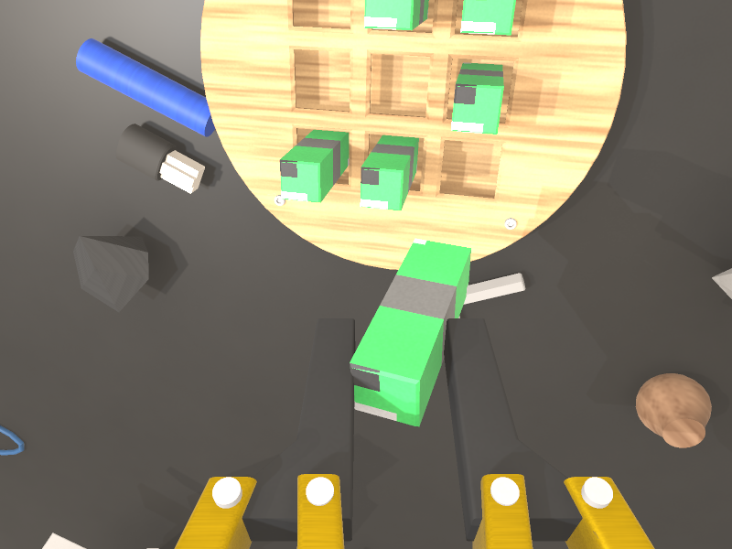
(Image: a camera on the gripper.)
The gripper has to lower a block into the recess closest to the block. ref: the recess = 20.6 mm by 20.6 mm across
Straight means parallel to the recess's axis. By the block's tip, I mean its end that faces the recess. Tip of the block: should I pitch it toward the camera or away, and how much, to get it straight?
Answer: Away, 12°
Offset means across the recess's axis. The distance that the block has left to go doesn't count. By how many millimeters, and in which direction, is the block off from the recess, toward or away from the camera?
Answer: 0.7 mm away from the camera
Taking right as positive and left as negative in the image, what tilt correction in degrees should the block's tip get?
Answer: -9°
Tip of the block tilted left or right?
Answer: Right
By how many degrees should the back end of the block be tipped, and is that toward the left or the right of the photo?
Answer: 9°, toward the right.
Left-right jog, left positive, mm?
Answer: -3.7 mm
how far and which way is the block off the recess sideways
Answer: 3.7 mm left
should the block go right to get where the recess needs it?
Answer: yes
